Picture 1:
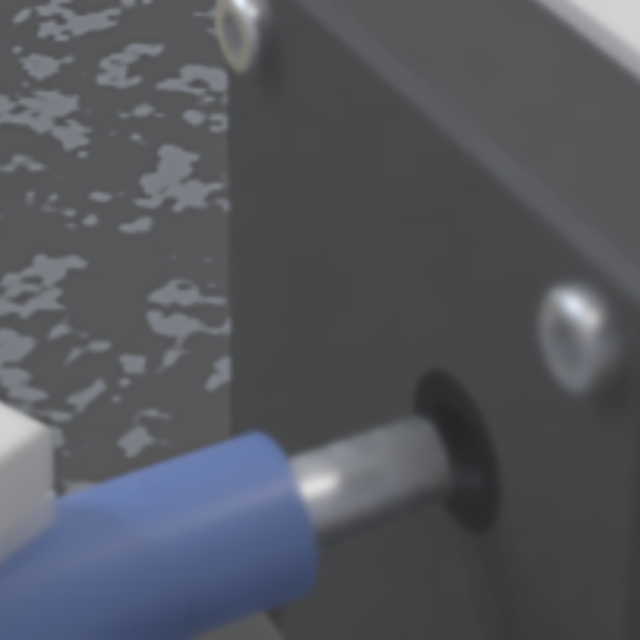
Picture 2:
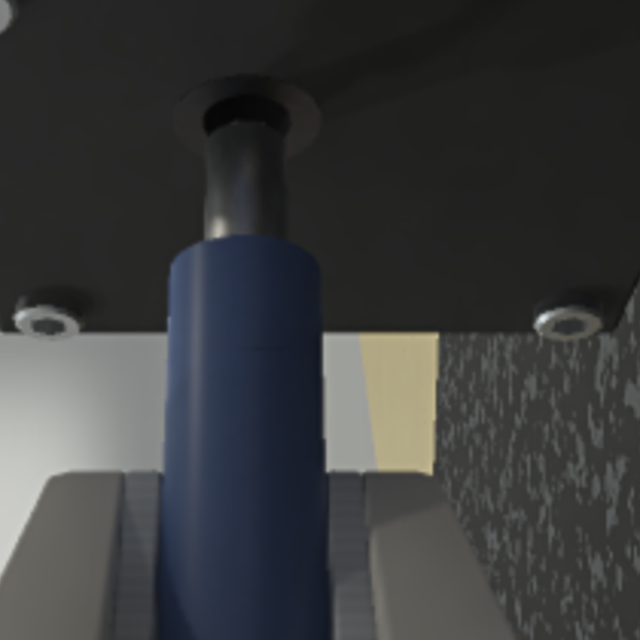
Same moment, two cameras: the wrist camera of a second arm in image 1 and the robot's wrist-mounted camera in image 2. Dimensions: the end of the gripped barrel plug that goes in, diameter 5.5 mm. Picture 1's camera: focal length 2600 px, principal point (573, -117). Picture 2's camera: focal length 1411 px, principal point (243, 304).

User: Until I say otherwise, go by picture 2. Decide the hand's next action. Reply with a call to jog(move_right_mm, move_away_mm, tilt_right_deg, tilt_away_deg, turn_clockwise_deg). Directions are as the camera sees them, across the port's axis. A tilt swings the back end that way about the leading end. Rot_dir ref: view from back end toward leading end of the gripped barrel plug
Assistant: jog(0.0, 0.0, 0, 0, 0)
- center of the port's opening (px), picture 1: (456, 451)
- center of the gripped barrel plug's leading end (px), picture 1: (438, 456)
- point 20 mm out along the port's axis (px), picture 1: (155, 559)
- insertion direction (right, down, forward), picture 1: [0.84, -0.20, 0.51]
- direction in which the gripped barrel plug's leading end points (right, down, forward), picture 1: [0.83, -0.19, 0.52]
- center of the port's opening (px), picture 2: (246, 121)
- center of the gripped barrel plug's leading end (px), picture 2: (246, 136)
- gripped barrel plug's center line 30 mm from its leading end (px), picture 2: (243, 556)
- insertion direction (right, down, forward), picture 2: [0.00, -0.87, 0.49]
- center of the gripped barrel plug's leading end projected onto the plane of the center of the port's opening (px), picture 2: (246, 121)
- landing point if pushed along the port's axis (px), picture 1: (456, 450)
